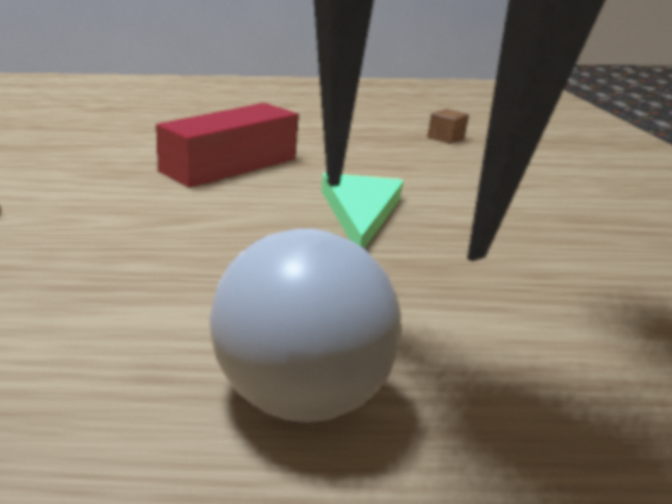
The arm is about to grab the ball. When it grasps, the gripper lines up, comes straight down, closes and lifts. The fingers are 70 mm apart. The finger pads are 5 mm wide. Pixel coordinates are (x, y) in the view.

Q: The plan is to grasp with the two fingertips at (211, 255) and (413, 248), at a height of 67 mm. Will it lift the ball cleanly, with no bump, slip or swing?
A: No
